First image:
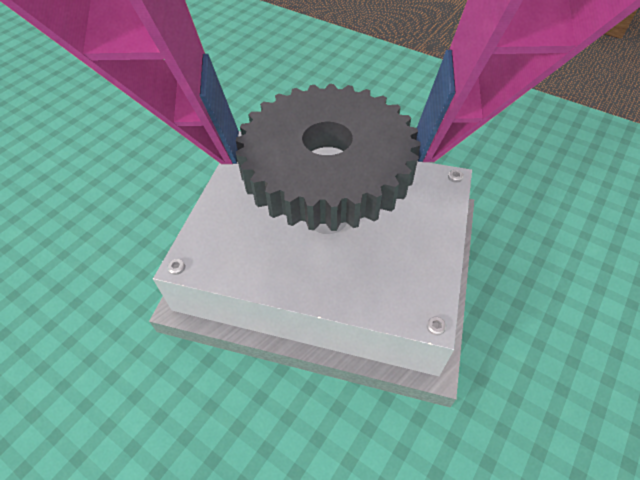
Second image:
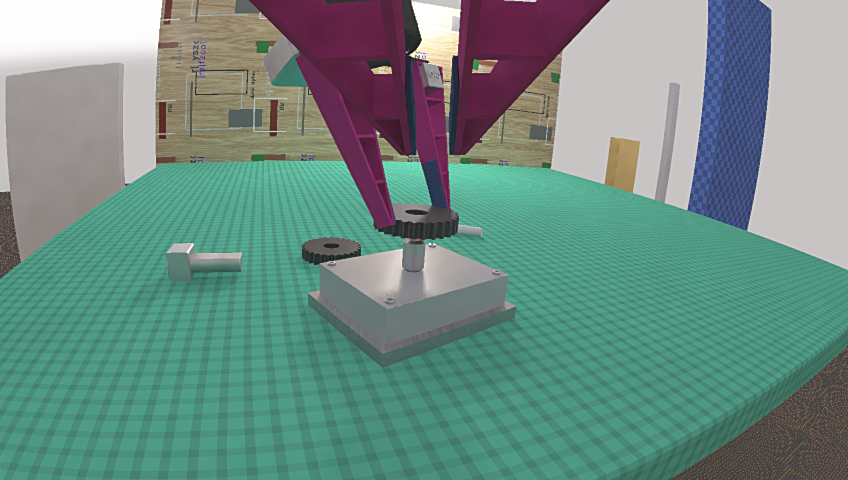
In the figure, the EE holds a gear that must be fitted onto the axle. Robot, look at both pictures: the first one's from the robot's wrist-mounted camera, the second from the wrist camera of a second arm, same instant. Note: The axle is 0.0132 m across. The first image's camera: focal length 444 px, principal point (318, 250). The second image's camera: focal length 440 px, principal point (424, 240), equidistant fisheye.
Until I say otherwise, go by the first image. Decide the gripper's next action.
It's lined up and straight, so push it straight on.
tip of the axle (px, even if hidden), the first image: (327, 179)
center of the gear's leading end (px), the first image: (327, 163)
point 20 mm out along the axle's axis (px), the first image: (327, 124)
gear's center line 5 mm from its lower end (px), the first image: (327, 149)
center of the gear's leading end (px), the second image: (415, 227)
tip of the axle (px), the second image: (414, 238)
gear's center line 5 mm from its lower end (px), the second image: (416, 219)
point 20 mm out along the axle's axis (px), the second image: (417, 205)
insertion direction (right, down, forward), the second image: [-0.07, 0.96, 0.29]
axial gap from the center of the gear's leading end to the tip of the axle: 7 mm
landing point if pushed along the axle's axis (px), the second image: (414, 238)
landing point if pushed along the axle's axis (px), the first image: (327, 179)
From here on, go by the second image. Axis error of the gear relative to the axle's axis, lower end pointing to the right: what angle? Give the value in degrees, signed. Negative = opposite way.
0
